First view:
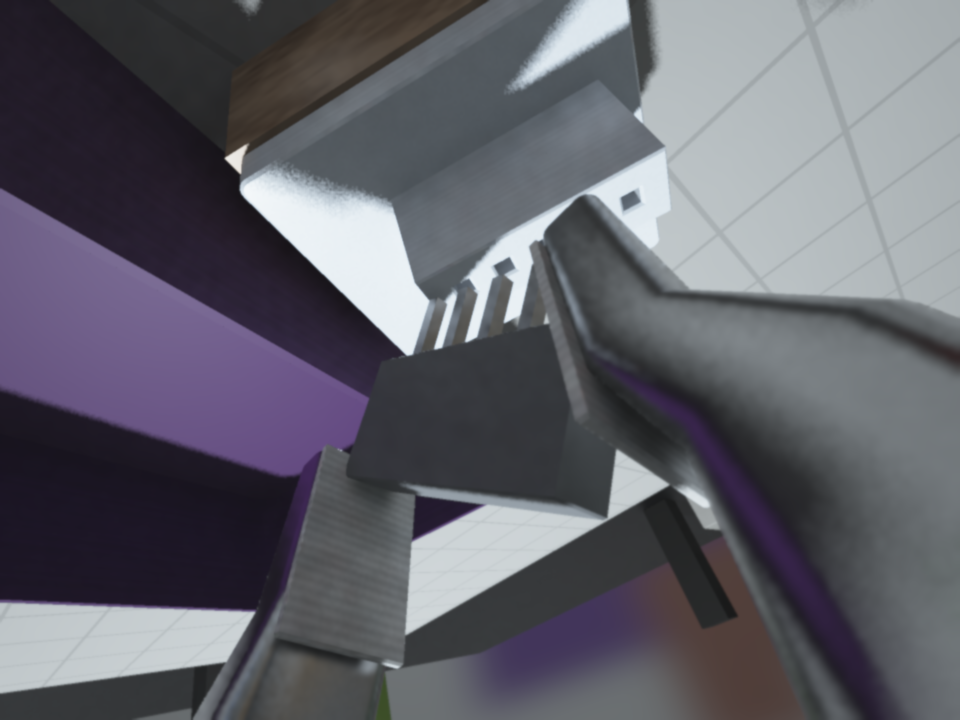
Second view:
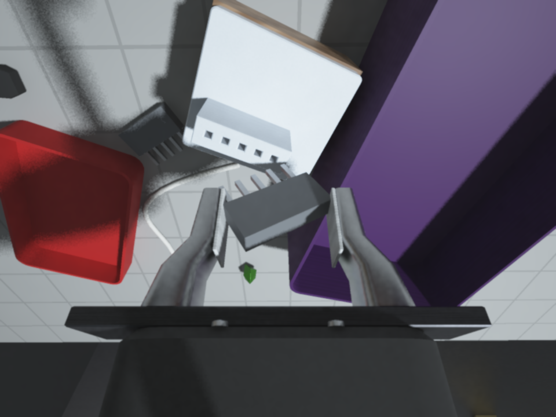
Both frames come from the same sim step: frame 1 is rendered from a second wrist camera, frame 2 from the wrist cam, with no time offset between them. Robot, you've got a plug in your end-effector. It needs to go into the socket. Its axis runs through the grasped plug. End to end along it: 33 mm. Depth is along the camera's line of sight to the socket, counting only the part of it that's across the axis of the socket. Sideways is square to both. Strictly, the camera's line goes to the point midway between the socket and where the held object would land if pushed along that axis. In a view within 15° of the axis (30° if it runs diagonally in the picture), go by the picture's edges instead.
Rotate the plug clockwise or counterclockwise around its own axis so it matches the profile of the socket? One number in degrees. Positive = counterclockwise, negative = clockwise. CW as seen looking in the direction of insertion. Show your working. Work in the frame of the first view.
Across its leading end, its midline runs from (497, 276) to (508, 284)
Matched to the socket, that would run from (500, 275) to (505, 284)
So it's rolled about 23° counterclockwise
Final answer: -23
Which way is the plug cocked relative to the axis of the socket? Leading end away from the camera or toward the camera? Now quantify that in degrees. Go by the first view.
3° toward
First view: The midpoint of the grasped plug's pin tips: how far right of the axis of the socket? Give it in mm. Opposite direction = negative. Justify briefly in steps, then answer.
Leading end at (503, 280), socket at (546, 246)
Gap along the axis ≈ 9.3 mm
Pushed straight in, it lands at (486, 242)
Its miss has a component of 51.9 px left
Scale that way ≈ 6.01 px/mm
Offset = 51.9 / 6.01 = 8.6 mm
Final answer: -8.6
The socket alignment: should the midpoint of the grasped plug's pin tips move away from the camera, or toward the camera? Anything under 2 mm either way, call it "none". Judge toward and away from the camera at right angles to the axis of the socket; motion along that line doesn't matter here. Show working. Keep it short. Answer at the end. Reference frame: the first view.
The first view: leading end at (503, 280), socket at (546, 246)
The second view: leading end at (252, 176), socket at (241, 147)
Let g be the gap along the axis, d the offset away from the first view's camera, and s the offset to the right in the first view
s ≈ -8.6 mm
In the first view it looks 0.8 mm out along the axis: 0.71 g + 0.71 d + 0.05 s = 0.8
In the second view it looks 11.6 mm out along the axis: 0.46 g - 0.89 d - 0.08 s = 11.6
Solving: g = 9.2 mm, d = -7.5 mm
Final answer: Away
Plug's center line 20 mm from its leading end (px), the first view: (472, 402)
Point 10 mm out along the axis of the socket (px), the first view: (568, 285)
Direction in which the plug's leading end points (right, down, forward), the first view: [0.23, -0.90, 0.37]
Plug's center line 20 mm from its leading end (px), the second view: (275, 204)
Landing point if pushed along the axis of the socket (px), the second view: (254, 166)
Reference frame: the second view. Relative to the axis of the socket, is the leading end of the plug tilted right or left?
Left
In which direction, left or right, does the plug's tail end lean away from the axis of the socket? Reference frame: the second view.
Right
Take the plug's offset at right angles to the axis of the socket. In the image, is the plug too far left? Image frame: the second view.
No
